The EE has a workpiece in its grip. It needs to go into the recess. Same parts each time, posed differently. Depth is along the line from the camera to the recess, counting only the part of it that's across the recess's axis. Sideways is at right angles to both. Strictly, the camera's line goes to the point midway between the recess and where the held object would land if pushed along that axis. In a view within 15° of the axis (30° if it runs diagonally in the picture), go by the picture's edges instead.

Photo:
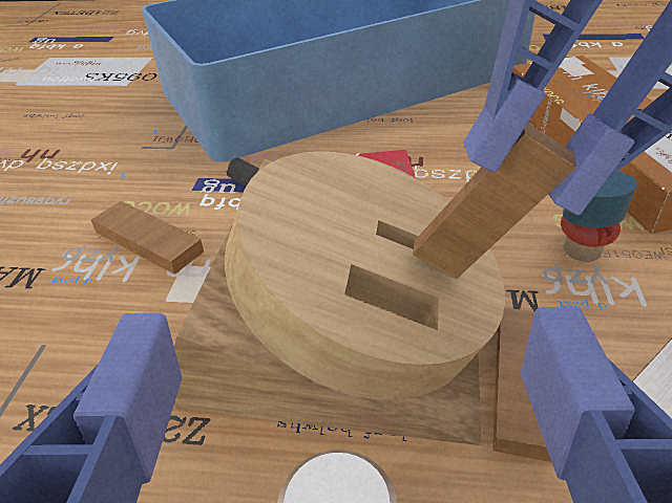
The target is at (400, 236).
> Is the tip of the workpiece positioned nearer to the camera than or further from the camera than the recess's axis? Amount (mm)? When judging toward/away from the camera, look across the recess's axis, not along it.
5.8 mm nearer
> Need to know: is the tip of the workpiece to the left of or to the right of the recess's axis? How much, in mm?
16.0 mm right
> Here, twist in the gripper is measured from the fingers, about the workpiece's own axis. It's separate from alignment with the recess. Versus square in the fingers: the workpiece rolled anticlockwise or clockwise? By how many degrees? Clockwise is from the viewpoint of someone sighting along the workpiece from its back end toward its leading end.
0 deg
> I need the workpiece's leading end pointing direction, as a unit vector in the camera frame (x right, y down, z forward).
[-0.45, 0.59, 0.67]

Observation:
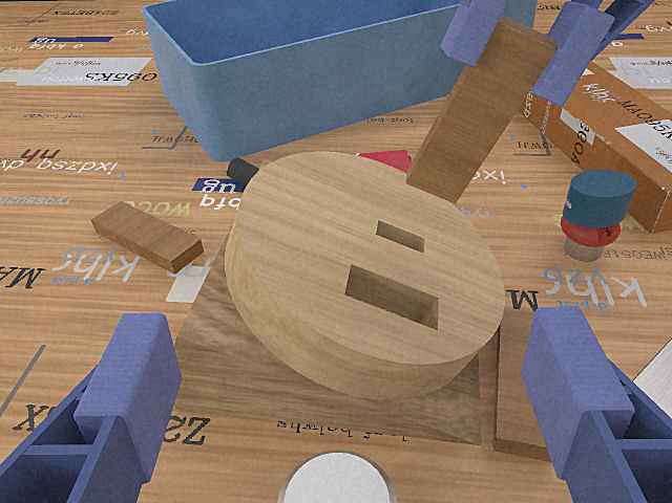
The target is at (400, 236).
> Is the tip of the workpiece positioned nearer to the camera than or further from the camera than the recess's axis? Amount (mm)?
0.0 mm
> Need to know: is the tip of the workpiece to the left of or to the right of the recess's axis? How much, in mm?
0.0 mm
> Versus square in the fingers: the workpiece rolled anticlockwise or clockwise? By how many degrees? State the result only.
0 deg
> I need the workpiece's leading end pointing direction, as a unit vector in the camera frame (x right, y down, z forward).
[-0.34, 0.67, 0.66]

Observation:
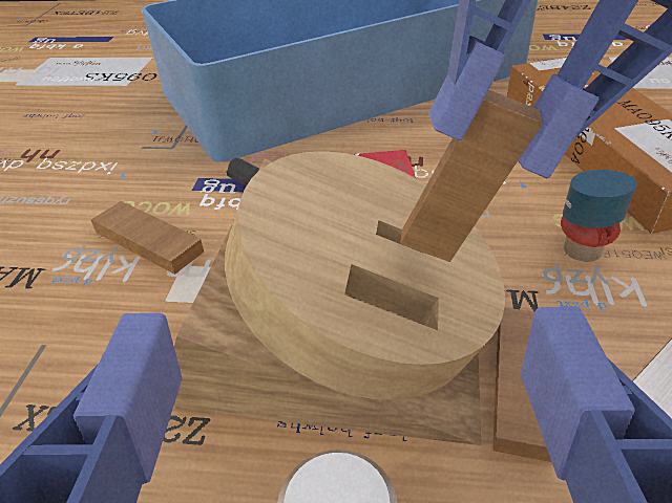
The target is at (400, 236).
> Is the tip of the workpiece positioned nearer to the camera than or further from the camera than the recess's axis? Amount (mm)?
8.7 mm nearer
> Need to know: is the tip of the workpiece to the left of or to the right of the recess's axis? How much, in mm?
9.9 mm right
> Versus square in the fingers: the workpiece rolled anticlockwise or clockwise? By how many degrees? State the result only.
1 deg anticlockwise
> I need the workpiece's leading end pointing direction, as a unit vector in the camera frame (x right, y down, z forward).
[-0.31, 0.68, 0.66]

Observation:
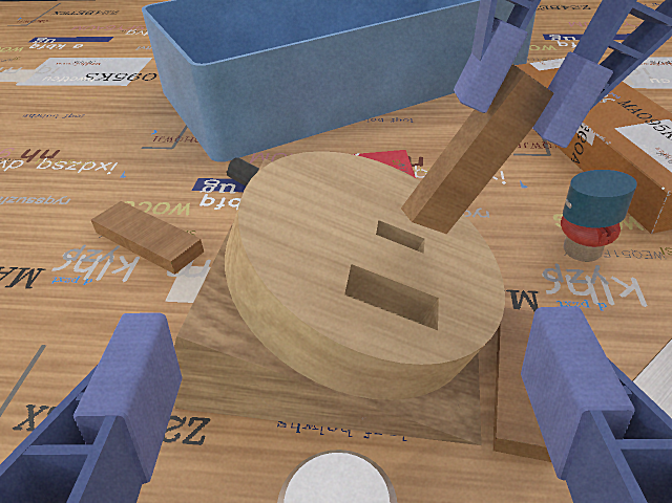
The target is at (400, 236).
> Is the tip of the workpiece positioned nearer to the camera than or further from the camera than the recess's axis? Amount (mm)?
2.6 mm nearer
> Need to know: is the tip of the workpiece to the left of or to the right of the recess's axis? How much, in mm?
4.5 mm right
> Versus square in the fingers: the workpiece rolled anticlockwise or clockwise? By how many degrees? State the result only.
31 deg anticlockwise
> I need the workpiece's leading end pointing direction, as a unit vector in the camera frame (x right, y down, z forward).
[-0.53, 0.74, 0.41]

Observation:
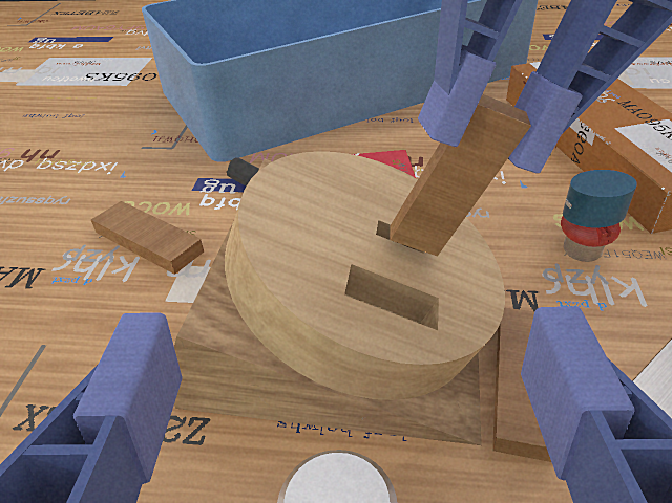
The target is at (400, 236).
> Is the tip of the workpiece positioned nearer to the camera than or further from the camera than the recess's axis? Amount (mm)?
4.3 mm nearer
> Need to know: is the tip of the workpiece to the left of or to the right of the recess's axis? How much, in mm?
5.1 mm right
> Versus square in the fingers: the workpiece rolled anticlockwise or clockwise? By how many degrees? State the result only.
5 deg clockwise
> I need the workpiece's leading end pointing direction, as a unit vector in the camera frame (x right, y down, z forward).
[-0.35, 0.66, 0.66]

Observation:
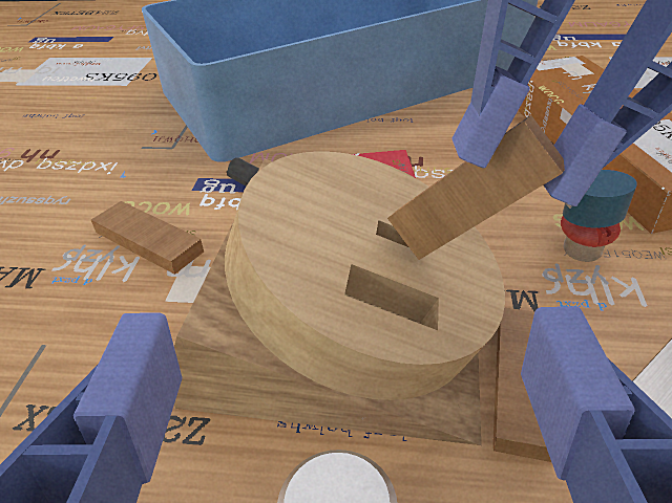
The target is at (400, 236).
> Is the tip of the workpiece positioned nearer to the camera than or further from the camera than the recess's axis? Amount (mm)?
5.3 mm nearer
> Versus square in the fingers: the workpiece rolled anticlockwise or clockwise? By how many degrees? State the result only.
26 deg clockwise
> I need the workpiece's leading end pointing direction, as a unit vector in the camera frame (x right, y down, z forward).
[-0.61, 0.44, 0.66]

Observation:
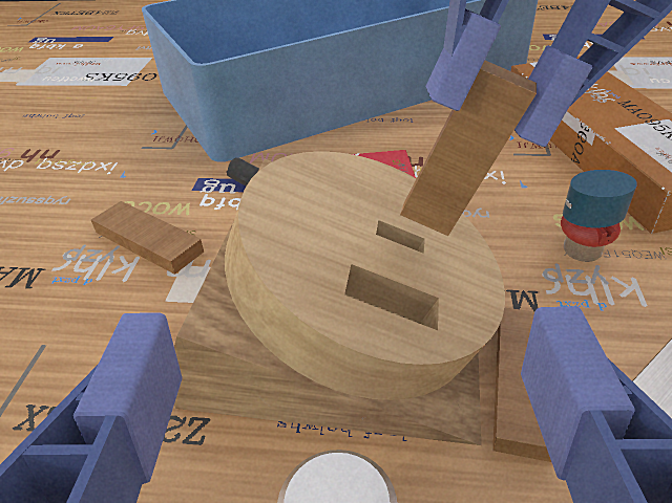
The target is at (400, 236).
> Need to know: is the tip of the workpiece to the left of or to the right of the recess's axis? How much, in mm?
4.6 mm right
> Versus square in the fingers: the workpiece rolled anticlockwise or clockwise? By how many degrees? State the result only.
8 deg clockwise
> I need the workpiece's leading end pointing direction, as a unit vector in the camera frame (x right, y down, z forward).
[-0.30, 0.68, 0.66]

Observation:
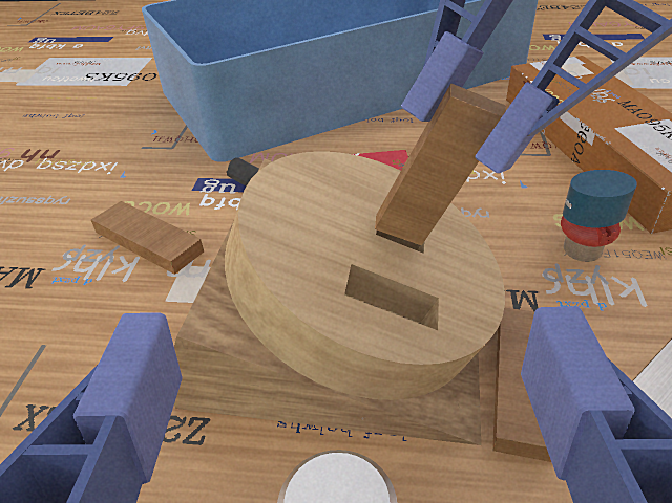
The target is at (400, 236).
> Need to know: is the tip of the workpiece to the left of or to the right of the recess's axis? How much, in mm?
2.0 mm left
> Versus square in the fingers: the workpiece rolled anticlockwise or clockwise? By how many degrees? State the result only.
31 deg anticlockwise
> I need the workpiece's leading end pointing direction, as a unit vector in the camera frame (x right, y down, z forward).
[-0.33, 0.64, 0.69]
